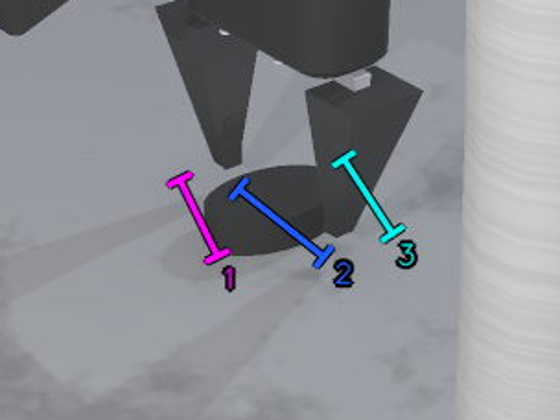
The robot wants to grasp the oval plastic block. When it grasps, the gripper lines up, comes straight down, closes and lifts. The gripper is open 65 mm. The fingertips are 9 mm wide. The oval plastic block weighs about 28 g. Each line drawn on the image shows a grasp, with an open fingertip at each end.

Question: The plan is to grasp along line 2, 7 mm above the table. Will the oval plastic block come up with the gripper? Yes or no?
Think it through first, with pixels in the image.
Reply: Open fingertips: (238, 188) and (323, 256)
Way in: clear.
The fingers overlap it by 8 mm from their tips.
Width at the pads: 40 mm
Once gripped, the pads press on it head-on.
Weight: about 28 g
Center of mass: (271, 209), 2 mm horizontally from the middle of where it's gripped
The pads can hold that.
Answer: Yes
